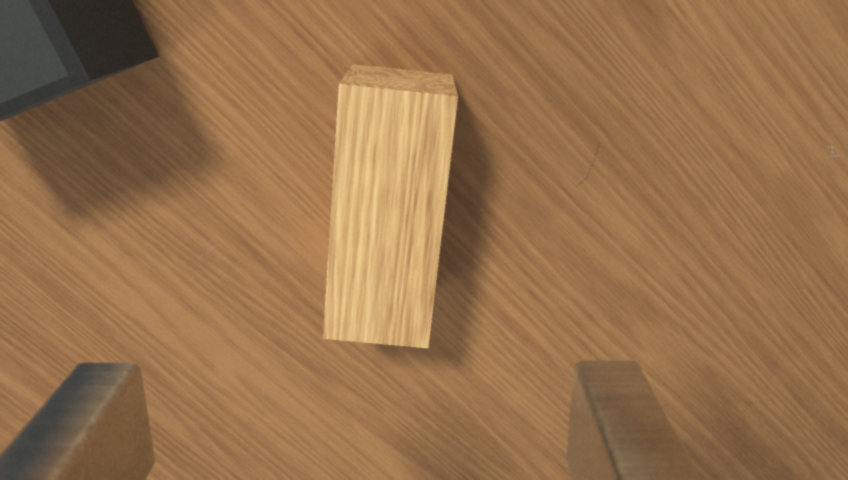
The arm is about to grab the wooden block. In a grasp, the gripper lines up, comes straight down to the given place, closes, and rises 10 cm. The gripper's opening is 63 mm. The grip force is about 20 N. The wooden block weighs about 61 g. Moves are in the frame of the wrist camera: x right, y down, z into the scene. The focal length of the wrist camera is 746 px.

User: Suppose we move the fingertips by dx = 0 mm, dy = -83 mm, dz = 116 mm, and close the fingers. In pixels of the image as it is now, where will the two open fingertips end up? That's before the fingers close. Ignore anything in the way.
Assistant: [289, 55] and [495, 54]

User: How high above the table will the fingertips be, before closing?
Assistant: 9 mm

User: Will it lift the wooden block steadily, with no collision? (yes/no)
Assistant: yes
